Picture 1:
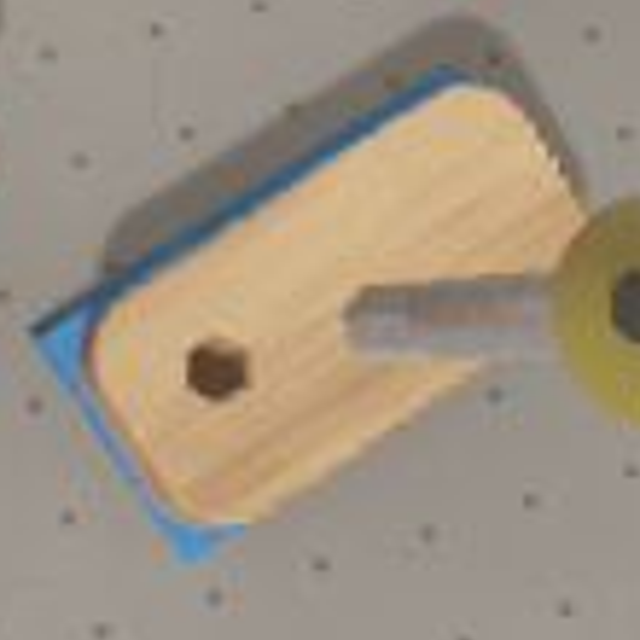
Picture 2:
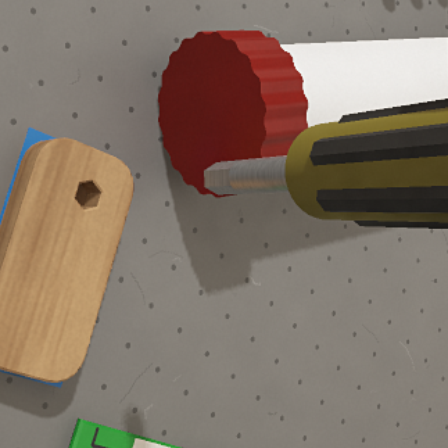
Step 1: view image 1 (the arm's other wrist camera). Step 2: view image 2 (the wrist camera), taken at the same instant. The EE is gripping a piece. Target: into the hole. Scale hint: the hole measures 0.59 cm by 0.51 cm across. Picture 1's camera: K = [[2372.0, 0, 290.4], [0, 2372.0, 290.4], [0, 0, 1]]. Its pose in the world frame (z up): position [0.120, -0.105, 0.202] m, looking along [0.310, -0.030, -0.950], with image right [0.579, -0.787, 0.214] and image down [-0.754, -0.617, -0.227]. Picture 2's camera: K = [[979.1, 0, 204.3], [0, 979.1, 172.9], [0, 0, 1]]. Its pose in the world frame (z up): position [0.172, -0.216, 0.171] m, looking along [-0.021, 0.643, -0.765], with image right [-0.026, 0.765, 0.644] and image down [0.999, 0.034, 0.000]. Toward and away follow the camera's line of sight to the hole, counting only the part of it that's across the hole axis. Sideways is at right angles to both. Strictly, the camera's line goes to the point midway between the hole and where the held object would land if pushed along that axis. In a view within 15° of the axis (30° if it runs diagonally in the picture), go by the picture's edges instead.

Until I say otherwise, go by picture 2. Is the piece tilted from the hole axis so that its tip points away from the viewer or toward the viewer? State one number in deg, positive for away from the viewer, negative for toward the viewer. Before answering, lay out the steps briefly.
If it were straight, the piece would be seen about 35° from end-on
It's seen about 25° from end-on
Its tail end leans 35 - 25 = 10° toward the viewer, so its tip points away from the viewer
So: 10
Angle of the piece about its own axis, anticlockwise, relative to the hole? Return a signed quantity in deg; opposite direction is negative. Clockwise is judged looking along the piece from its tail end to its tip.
21
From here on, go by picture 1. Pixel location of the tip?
[372, 322]
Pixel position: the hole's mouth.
[219, 367]
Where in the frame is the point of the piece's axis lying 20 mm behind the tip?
[522, 315]
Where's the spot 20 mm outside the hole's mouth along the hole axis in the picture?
[284, 340]
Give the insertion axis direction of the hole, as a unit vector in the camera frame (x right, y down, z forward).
[-0.28, 0.13, 0.95]
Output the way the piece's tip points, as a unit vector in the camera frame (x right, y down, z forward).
[-0.41, 0.03, 0.91]
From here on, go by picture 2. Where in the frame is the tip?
[216, 178]
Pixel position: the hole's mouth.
[89, 195]
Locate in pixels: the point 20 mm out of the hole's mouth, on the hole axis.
[140, 193]
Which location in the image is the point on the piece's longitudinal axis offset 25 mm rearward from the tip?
[293, 173]
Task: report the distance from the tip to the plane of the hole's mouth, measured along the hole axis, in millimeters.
44.4
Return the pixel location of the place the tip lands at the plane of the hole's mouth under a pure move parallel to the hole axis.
[88, 186]
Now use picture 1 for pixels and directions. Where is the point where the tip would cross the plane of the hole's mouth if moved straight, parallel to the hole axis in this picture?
[208, 384]
